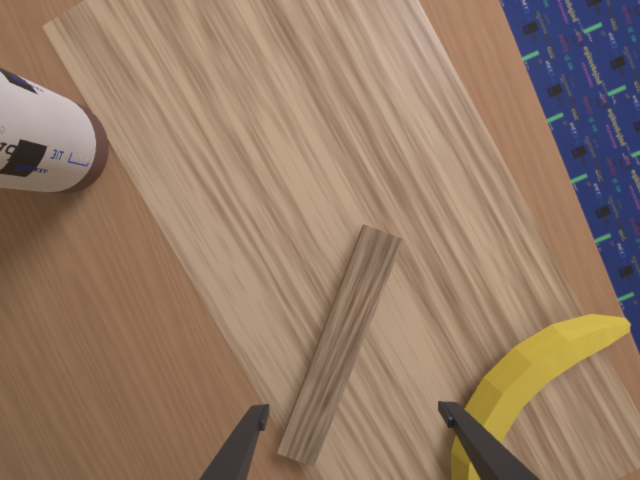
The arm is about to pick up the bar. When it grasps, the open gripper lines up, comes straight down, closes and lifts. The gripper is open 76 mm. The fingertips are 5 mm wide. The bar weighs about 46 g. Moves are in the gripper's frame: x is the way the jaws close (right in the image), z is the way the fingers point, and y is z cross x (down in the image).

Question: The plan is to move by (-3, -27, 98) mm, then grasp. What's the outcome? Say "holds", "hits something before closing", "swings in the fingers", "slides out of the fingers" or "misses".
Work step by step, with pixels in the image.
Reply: Open fingertips: (285, 300) and (390, 298)
Their height above the table: 10 mm
Way in: clear.
The fingers overlap it by 5 mm from their tips.
Width at the pads: 30 mm
Once gripped, the pads press on it about 15° from head-on.
Weight: about 46 g
Center of mass: (338, 344), 37 mm horizontally from the middle of where it's gripped
The pads can hold that.
Answer: holds

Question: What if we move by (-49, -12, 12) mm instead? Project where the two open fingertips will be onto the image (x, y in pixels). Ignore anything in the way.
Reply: (173, 373) and (328, 370)

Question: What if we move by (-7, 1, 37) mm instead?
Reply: (268, 375) and (405, 372)

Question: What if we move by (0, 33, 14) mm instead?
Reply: (276, 456) and (429, 454)
